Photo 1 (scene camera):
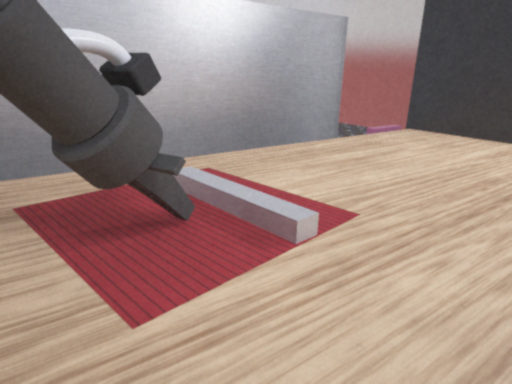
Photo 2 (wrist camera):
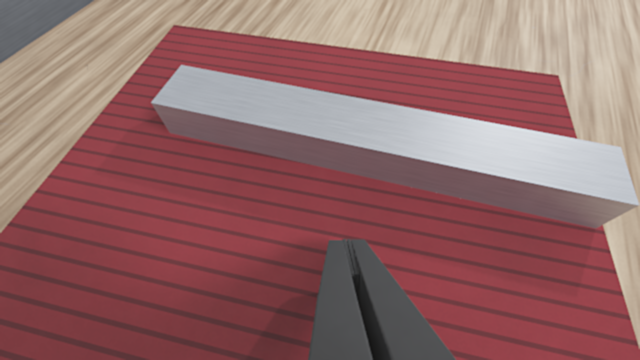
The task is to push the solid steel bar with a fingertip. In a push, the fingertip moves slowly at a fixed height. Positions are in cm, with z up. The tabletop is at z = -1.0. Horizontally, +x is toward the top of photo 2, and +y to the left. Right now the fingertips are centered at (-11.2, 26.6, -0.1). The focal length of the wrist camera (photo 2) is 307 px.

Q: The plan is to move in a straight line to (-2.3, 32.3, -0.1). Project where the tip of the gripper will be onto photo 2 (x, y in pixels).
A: (233, 98)

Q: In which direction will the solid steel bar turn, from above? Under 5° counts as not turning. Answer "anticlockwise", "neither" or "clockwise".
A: clockwise
